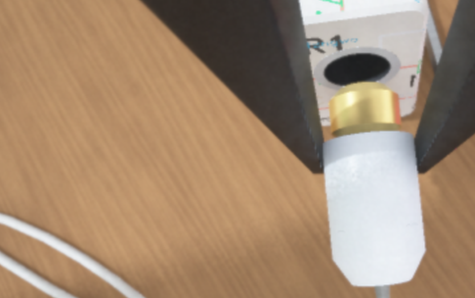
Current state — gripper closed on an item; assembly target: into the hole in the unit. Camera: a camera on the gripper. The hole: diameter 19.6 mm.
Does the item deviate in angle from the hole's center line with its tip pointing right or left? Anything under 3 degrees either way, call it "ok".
ok
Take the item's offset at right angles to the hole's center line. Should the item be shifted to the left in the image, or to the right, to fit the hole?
It should be shifted to the left.
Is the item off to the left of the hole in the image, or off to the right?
It's off to the right.
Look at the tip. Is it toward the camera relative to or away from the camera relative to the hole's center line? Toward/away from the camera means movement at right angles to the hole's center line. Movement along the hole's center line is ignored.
toward
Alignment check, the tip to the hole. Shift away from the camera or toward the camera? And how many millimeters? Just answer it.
away, 7 mm
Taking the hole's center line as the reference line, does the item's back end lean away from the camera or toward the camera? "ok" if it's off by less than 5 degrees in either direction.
away
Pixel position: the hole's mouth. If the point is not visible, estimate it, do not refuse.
(357, 70)
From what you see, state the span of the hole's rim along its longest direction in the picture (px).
68 px
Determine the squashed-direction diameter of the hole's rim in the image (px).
33 px
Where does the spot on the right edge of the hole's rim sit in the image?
(390, 66)
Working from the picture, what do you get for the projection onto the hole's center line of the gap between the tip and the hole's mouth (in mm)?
9 mm
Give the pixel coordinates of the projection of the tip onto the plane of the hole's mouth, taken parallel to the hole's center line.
(358, 58)
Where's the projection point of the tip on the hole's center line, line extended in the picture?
(360, 100)
